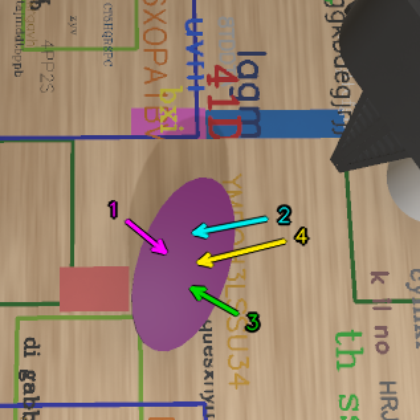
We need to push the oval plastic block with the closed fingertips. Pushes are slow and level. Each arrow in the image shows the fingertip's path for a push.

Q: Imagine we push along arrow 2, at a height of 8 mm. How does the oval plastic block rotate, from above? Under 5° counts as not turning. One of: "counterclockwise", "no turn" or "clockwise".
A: counterclockwise
